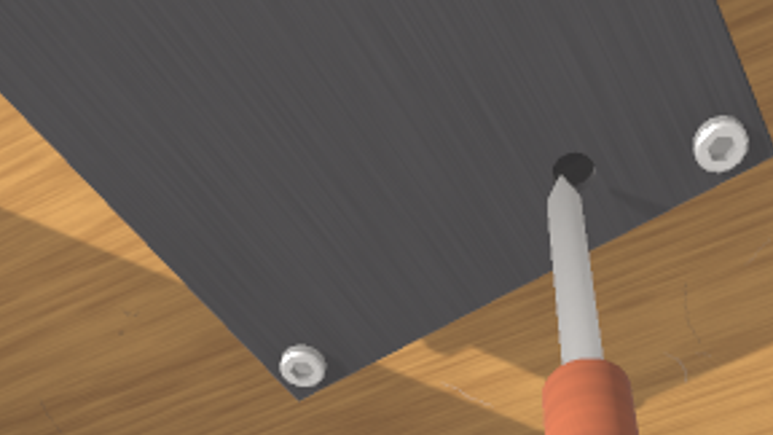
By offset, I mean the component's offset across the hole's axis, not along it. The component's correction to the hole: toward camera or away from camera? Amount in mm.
Away from camera, 1.6 mm.
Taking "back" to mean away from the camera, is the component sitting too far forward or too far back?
too far forward
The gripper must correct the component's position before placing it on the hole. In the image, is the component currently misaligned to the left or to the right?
To the left
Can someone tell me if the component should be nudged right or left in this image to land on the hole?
It should be nudged right.
